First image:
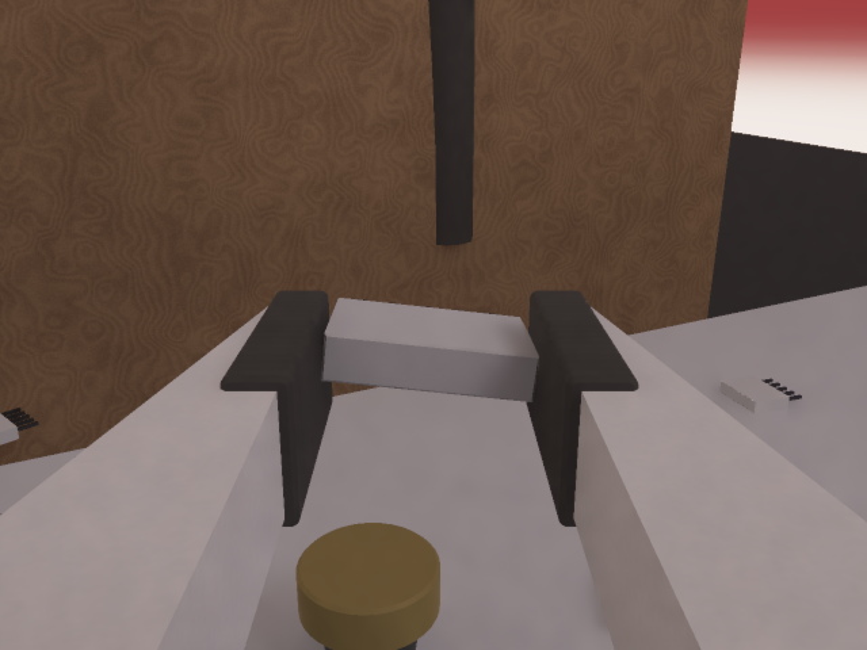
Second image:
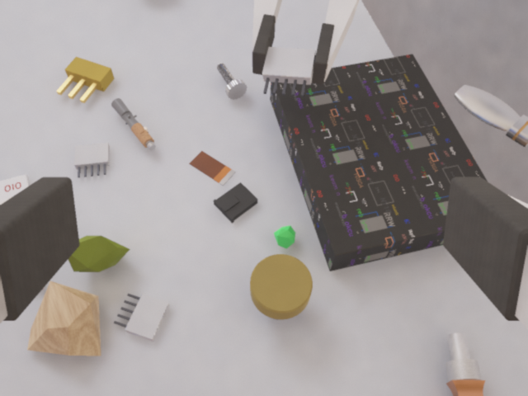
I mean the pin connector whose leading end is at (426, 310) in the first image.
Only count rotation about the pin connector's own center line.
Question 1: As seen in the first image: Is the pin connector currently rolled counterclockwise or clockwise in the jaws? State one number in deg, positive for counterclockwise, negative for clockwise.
-6.6
